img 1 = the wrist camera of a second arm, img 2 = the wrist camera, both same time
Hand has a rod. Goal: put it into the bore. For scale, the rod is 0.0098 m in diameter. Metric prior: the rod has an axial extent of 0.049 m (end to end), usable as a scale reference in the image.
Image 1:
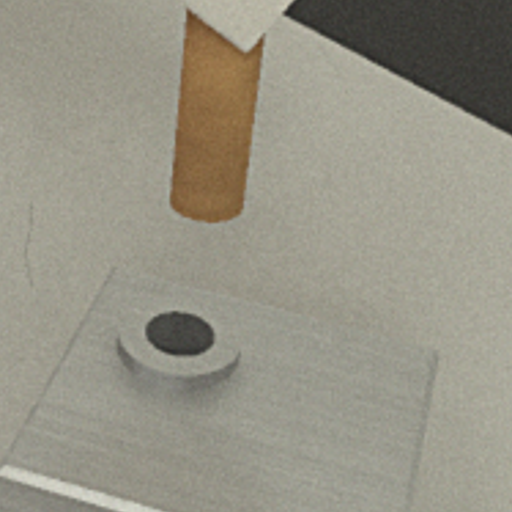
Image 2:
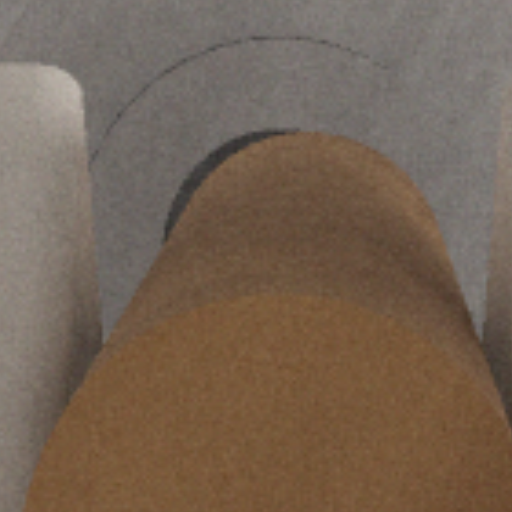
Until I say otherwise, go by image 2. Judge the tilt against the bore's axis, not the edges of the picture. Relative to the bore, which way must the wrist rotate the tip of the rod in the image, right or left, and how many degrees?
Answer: Left, 4 degrees

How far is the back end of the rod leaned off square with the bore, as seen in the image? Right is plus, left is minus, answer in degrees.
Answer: -4°

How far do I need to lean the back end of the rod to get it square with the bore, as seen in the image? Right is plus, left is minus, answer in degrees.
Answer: 4°

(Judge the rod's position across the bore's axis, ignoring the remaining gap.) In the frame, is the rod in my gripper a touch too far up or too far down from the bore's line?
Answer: up

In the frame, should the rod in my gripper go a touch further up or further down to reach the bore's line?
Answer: down
